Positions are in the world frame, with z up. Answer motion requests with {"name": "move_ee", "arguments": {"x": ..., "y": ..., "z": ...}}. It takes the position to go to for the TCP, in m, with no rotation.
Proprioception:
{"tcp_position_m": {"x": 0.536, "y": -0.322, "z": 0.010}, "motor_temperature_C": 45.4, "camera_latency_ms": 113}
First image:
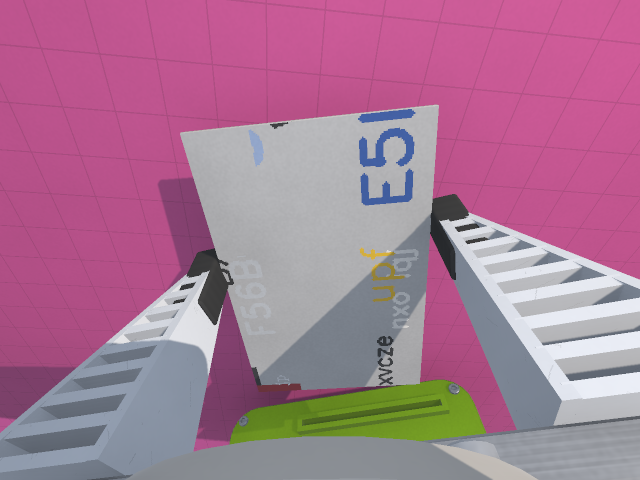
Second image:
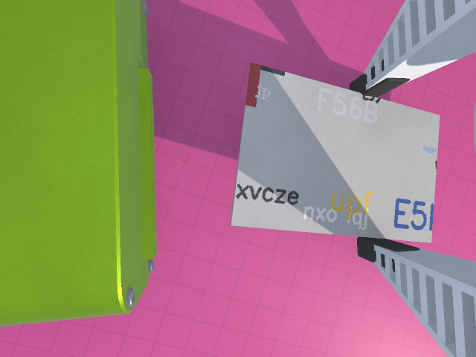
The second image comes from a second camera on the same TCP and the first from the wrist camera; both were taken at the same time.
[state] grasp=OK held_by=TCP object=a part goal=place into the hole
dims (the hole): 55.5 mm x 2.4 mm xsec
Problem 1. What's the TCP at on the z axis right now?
0.010
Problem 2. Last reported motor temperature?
45.4 C
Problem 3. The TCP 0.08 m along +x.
{"name": "move_ee", "arguments": {"x": 0.616, "y": -0.322, "z": 0.010}}
